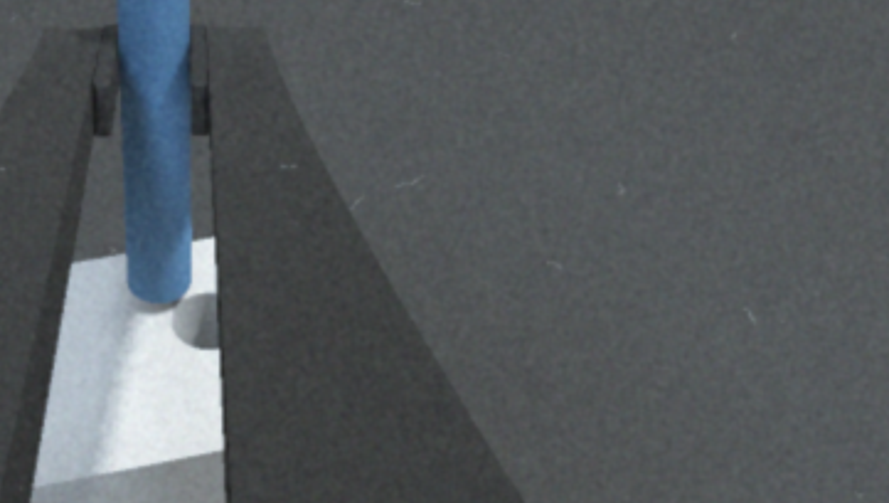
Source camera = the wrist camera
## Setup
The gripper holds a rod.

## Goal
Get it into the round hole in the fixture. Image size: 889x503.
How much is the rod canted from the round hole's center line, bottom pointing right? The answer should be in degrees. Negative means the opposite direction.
-1
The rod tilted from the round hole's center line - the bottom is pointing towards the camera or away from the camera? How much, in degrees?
Towards, 5 deg
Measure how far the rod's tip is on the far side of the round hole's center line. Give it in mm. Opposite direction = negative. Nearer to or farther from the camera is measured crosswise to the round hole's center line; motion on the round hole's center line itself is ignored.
+4
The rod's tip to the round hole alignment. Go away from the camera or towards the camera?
Towards
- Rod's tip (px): (159,280)
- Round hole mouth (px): (208,320)
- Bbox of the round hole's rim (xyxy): [171, 292, 245, 350]
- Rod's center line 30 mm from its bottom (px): (153,11)
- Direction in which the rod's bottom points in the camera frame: [0.00, 0.82, 0.57]
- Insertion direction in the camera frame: [0.02, 0.77, 0.64]
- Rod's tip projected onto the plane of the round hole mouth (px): (160,290)
